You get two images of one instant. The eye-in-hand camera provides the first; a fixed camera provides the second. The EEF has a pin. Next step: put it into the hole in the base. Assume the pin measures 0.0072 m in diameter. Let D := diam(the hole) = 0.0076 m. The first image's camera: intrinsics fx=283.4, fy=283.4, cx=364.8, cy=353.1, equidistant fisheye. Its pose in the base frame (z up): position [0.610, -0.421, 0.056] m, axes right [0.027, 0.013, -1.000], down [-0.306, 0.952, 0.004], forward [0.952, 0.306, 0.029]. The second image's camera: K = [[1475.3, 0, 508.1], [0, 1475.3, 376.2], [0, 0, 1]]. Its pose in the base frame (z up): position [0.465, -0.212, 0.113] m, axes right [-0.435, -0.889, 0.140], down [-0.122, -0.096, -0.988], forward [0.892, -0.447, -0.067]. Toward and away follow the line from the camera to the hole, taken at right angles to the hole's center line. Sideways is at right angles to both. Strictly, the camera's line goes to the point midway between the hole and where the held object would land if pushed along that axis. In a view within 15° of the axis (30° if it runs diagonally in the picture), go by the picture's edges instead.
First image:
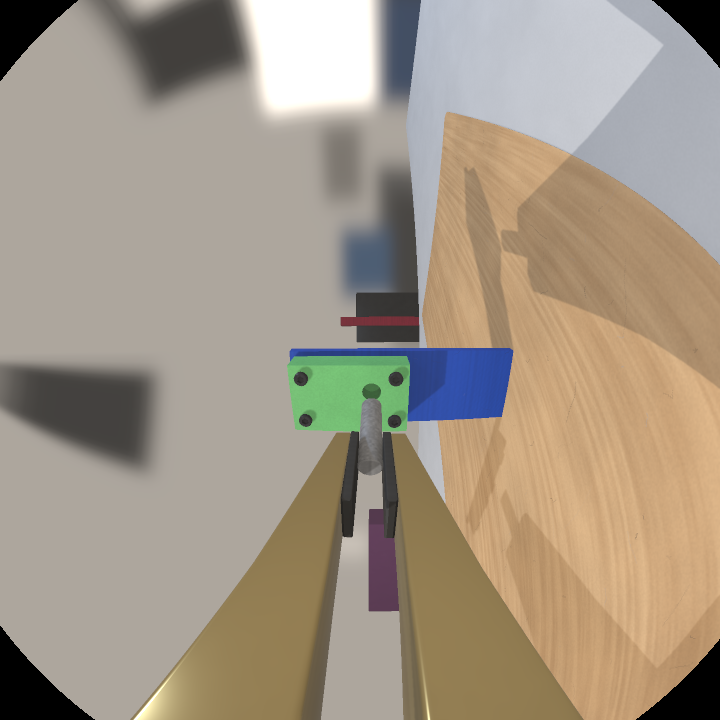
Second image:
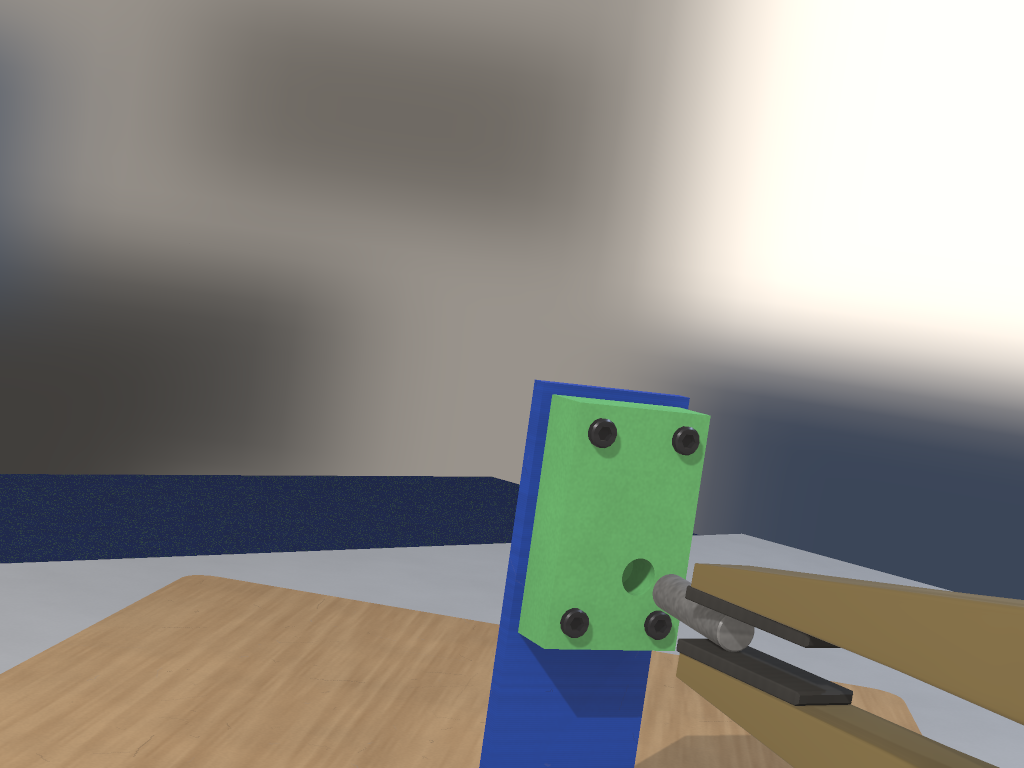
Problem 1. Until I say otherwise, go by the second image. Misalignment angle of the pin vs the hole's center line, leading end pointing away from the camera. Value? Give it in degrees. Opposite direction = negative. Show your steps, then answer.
If it were straight, the pin would be seen about 36° from end-on
It's seen about 27° from end-on
Its tail end leans 36 - 27 = 9° towards the camera, so its leading end points away from the camera
Final answer: 9
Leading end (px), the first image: (371, 405)
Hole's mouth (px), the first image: (371, 392)
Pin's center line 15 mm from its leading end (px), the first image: (371, 433)
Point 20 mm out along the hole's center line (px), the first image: (371, 417)
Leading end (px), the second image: (669, 591)
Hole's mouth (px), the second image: (638, 577)
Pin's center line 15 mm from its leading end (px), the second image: (701, 611)
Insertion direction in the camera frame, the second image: [-0.43, -0.12, 0.89]
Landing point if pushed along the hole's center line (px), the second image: (638, 577)
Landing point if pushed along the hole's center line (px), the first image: (371, 392)
